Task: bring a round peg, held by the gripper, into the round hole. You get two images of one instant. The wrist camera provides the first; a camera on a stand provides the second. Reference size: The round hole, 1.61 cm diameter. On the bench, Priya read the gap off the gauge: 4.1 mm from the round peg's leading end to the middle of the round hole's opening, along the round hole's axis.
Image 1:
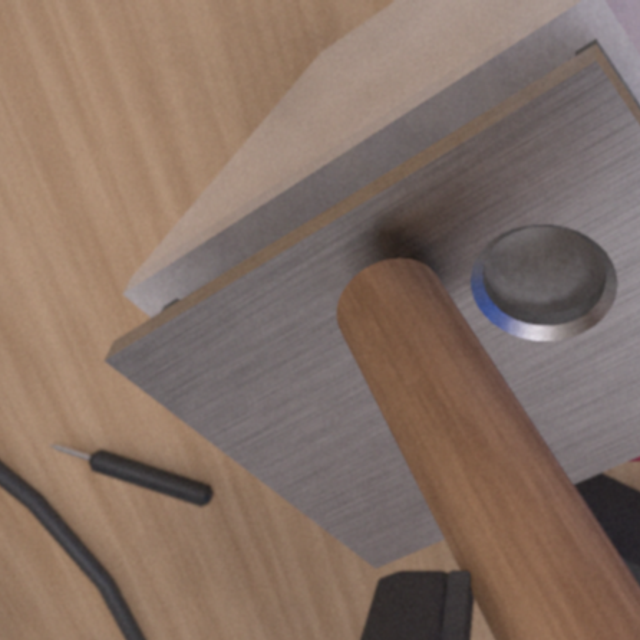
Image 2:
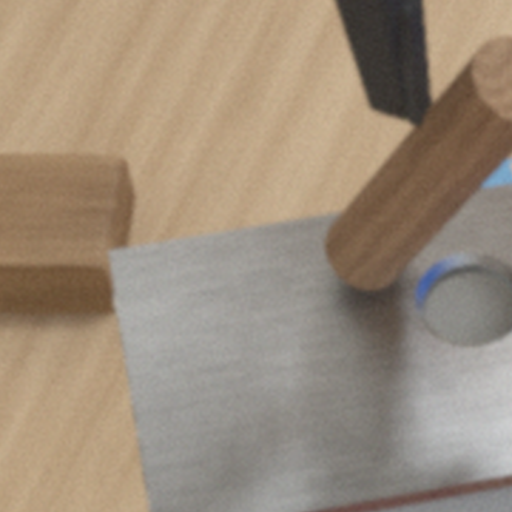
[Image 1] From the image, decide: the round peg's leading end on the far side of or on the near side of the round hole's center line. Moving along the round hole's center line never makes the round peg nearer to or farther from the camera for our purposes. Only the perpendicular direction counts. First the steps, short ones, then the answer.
Image 1: leading end at [390, 306], round hole at [544, 285]
Image 2: leading end at [363, 251], round hole at [471, 299]
Let g be the gap along the axis, d the offset away from image 1's camera, and s the offset to the right in image 1
s ≈ -19.0 mm
In image 1 it looks 3.4 mm out along the axis: 0.62 g + 0.78 d + 0.09 s = 3.4
In image 2 it looks 9.0 mm out along the axis: 0.55 g - 0.69 d - 0.48 s = 9.0
Solving: g = 4.0 mm, d = 3.4 mm
Final answer: far side

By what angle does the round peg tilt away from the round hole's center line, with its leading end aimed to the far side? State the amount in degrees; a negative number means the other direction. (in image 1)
6

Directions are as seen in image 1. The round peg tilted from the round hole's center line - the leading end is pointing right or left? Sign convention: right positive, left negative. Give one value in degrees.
-26

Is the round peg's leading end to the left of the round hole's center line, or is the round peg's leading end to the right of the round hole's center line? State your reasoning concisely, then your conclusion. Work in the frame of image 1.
Leading end at [390, 306], round hole at [544, 285]
Gap along the axis ≈ 4.1 mm
Pushed straight in, it lands at [395, 285]
Its miss has a component of 148.0 px left
Scale that way ≈ 7.79 px/mm
Offset = 148.0 / 7.79 = 19.0 mm
Final answer: left

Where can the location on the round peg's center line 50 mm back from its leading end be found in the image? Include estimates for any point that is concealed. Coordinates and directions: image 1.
[560, 601]

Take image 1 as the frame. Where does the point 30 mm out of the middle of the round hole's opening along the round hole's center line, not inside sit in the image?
[537, 457]

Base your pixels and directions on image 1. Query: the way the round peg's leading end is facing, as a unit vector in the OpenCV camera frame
[-0.44, -0.61, 0.66]

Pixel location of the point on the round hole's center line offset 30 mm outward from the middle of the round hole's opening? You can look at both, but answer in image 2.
[464, 194]

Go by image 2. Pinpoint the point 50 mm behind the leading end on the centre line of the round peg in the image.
[478, 122]

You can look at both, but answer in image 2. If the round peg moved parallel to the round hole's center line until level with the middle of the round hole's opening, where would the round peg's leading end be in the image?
[365, 265]
